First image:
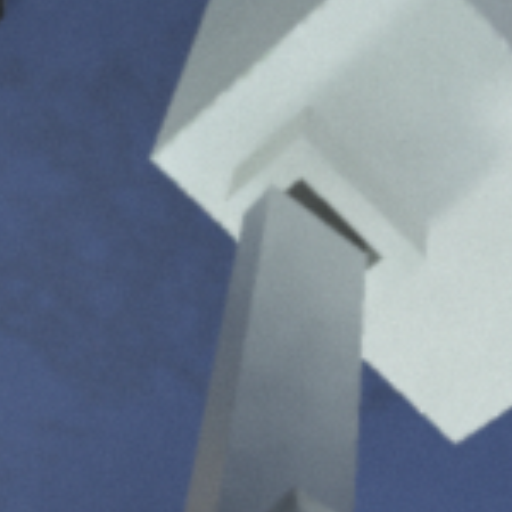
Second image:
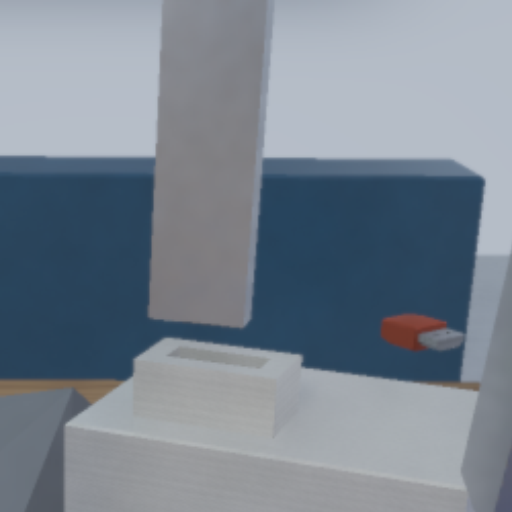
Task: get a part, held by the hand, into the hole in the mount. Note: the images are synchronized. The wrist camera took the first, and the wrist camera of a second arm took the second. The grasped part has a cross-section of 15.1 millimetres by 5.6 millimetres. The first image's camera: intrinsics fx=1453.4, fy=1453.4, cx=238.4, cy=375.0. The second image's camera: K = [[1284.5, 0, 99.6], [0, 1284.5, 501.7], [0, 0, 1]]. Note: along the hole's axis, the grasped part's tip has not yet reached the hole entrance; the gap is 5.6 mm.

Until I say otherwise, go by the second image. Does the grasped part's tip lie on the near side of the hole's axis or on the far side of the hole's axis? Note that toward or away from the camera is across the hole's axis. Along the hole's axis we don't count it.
Far side
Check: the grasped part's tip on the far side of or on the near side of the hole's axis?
Far side
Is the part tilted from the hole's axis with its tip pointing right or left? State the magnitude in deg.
1° left
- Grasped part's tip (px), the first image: (305,233)
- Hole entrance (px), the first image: (326,231)
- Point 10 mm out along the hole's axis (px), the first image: (320,271)
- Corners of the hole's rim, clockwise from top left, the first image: (267,205), (301,177), (384,257), (350,283)
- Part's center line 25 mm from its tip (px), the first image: (291,345)
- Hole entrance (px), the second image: (218,357)
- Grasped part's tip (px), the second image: (199,319)
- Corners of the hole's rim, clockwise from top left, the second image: (166,355), (179,346), (271,358), (259,368)
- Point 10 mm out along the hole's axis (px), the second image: (221,294)
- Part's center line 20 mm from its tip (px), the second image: (207,189)
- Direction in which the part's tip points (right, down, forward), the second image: [-0.03, 0.92, 0.39]
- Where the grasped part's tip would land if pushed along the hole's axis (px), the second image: (198,353)
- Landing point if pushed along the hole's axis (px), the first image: (309,211)
